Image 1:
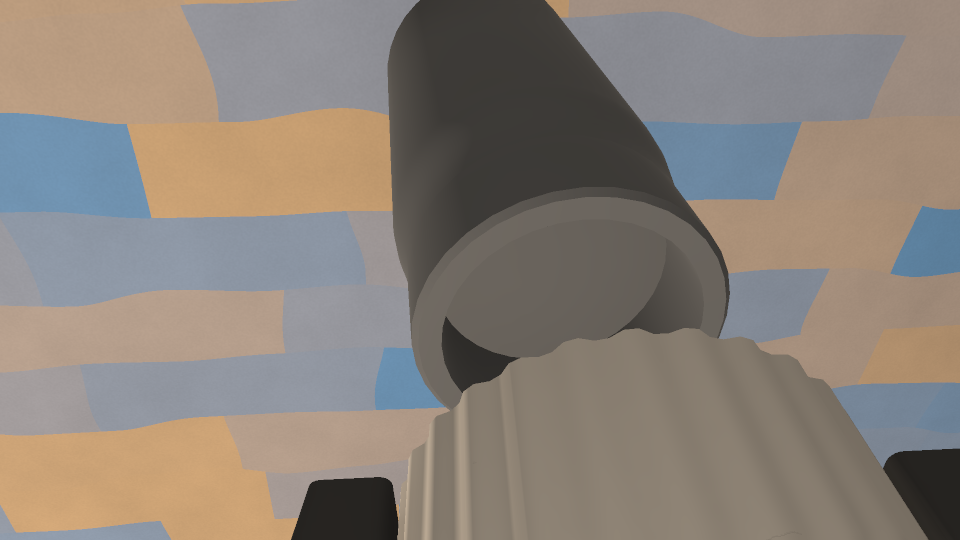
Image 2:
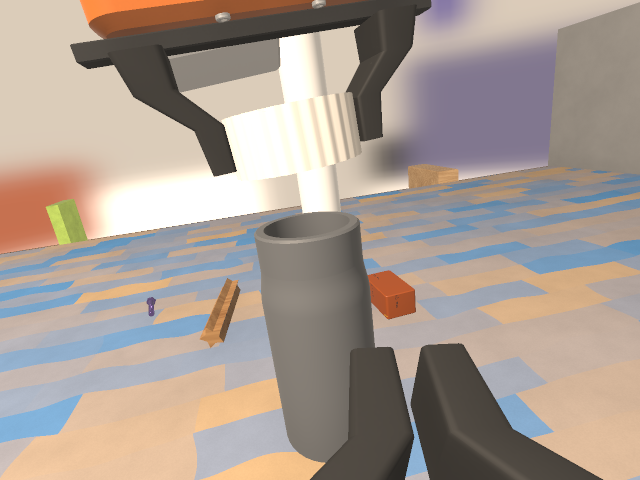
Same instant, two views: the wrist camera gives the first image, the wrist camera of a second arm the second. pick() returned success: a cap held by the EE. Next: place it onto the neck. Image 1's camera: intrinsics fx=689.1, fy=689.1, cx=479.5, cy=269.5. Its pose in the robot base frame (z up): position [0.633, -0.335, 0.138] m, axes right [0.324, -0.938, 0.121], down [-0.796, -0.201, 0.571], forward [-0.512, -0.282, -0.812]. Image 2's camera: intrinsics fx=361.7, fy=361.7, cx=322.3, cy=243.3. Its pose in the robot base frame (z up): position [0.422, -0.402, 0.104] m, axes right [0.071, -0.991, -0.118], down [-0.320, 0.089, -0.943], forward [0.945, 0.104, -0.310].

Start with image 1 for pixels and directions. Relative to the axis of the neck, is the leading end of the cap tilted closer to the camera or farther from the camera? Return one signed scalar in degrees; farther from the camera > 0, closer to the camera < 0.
+2

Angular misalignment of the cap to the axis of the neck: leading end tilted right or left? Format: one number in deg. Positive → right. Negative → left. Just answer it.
+4

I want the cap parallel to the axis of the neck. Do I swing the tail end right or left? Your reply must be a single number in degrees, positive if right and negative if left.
+4

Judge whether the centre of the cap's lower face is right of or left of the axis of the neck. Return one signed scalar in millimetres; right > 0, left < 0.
-1.0

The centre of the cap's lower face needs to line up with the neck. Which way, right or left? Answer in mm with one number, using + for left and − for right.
-1.0

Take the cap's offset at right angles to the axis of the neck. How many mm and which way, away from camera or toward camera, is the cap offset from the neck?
2.9 mm away from the camera.

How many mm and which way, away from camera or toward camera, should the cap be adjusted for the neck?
2.9 mm toward the camera.

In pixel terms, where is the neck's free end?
[574, 333]

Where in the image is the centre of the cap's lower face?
[624, 500]

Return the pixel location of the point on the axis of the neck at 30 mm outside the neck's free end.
[636, 507]

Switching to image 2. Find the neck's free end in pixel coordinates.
[306, 224]

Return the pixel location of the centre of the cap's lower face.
[299, 164]

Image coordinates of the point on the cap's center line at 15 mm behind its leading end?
[291, 127]

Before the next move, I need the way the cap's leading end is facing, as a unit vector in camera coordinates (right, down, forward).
[0.20, 0.93, 0.32]

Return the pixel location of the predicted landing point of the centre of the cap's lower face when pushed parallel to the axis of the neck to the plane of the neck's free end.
[308, 225]

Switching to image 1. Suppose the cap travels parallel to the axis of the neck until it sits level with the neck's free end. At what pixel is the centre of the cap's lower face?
[572, 349]
